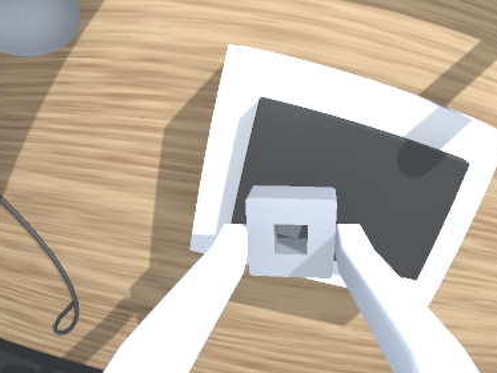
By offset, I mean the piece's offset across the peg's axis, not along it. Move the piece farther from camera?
Yes
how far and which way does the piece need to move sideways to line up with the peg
1.4 mm left
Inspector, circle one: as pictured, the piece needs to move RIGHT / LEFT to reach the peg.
Left
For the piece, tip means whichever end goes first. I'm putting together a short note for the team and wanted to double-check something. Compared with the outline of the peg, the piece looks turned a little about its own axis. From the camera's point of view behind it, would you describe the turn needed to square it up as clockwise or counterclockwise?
Clockwise
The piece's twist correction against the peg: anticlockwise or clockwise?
The twist correction is clockwise.
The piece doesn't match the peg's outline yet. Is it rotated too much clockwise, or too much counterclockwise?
It's rotated too much counterclockwise.
